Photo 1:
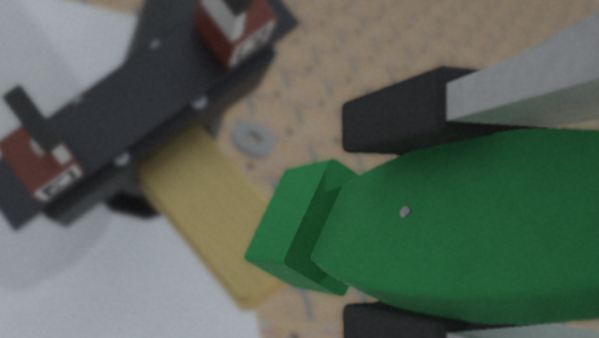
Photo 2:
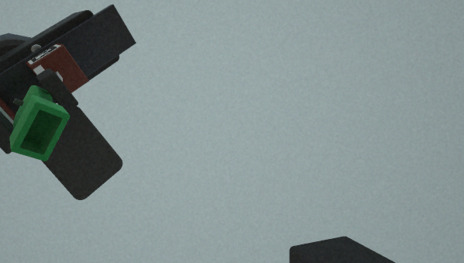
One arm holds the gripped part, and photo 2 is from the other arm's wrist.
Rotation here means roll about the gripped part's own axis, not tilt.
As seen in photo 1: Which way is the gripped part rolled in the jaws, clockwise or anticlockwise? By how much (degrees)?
28° clockwise

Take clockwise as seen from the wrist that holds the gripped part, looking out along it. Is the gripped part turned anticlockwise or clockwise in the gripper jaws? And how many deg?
28° clockwise
